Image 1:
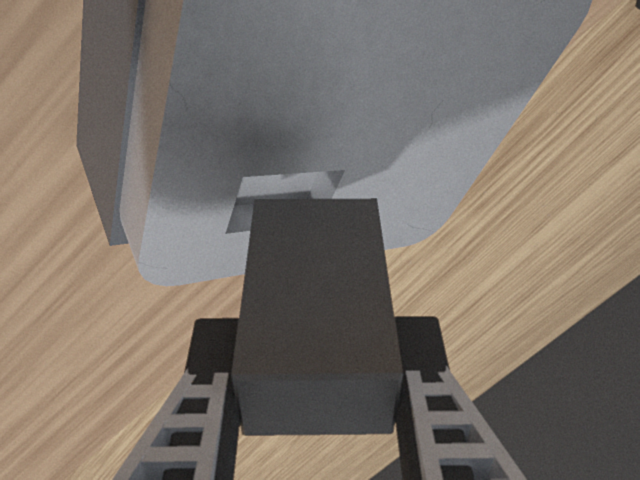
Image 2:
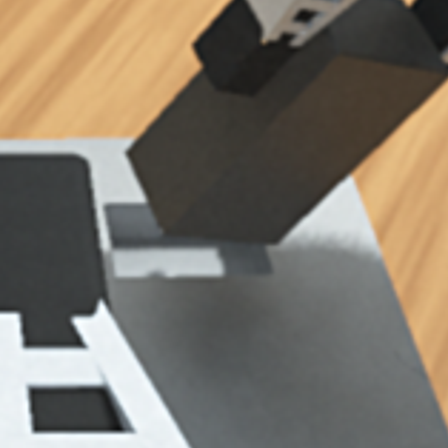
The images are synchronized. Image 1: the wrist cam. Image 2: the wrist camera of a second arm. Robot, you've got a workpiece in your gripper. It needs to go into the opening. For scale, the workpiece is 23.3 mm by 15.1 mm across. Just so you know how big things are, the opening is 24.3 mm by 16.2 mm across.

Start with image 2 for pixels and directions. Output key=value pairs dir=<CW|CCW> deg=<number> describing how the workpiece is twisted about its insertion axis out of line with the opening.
dir=CCW deg=18
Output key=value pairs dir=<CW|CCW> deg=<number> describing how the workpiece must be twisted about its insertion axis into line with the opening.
dir=CW deg=18
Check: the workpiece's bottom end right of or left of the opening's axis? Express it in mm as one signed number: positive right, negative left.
1.0
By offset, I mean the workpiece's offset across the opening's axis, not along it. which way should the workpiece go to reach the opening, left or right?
left
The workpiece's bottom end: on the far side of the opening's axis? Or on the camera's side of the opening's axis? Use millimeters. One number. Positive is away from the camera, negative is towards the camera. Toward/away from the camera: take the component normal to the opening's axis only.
-4.0
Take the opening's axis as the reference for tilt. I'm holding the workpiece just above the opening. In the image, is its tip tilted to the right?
No
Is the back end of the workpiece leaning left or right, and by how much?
Right, 29°
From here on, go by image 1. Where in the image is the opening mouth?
(285,201)
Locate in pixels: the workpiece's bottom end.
(316,227)
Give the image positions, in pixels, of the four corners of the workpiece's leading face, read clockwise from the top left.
(258,199), (373,198), (369,253), (263,254)
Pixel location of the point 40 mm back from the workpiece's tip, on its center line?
(317,402)
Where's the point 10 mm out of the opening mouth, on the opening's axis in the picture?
(305,235)
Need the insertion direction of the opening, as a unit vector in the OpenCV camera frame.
[-0.44, -0.73, 0.52]
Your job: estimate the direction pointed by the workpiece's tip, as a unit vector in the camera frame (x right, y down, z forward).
[-0.01, -0.65, 0.76]
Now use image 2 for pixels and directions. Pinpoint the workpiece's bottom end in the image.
(198,201)
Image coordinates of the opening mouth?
(186,238)
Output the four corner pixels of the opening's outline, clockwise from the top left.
(101,203), (252,201), (274,274), (116,276)
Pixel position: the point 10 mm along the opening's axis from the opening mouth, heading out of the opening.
(193,190)
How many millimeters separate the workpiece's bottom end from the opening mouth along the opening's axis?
11.6 mm
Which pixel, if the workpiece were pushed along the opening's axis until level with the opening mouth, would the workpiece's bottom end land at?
(189,256)
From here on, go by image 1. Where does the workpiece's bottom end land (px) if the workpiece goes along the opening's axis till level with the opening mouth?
(291,187)
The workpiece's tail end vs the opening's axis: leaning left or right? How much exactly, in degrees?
left, 19°
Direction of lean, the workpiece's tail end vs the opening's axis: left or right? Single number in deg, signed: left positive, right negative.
19
